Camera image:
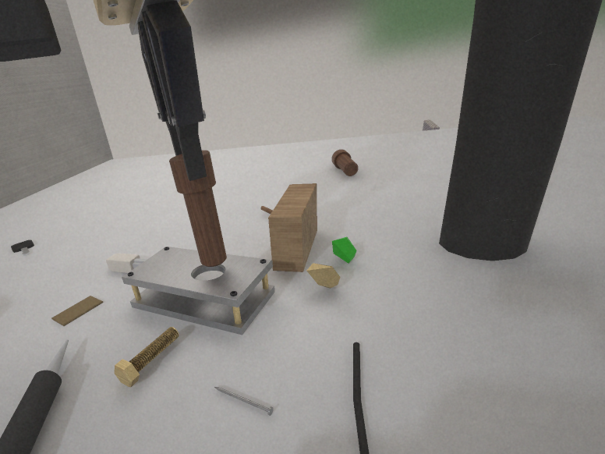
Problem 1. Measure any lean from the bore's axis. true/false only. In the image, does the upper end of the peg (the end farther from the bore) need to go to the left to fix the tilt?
false

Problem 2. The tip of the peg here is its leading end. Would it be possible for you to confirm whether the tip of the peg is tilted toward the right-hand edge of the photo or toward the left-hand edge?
It is tilted toward the right-hand edge.

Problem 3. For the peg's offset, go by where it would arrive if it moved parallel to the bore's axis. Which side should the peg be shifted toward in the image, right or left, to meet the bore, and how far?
Left, 6 mm
